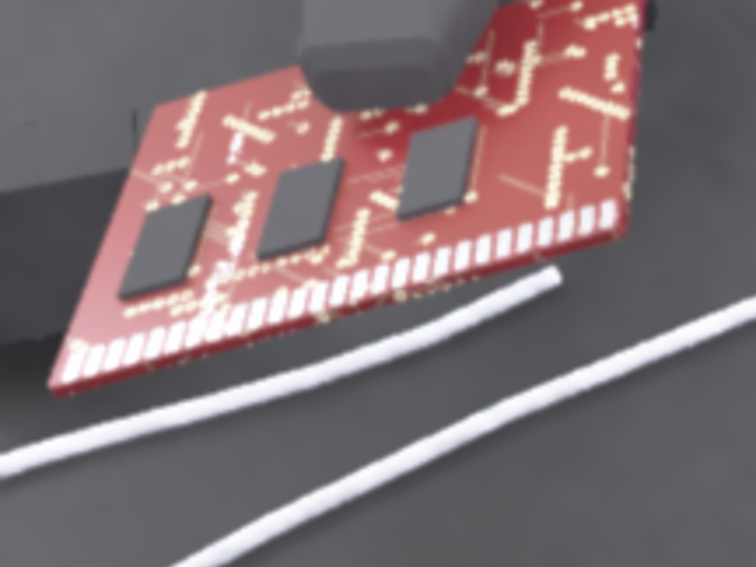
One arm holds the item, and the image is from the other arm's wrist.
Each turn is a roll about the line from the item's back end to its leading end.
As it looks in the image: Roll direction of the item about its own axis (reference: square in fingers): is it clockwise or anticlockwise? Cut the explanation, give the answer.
anticlockwise
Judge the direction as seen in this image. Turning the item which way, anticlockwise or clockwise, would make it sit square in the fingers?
clockwise
